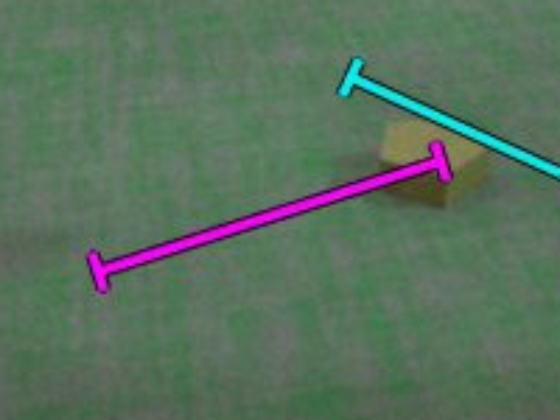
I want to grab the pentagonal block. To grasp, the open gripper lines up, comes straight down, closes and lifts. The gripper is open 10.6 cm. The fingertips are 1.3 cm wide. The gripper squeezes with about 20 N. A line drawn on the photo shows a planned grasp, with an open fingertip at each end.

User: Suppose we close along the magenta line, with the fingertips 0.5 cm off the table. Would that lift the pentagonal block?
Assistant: No.
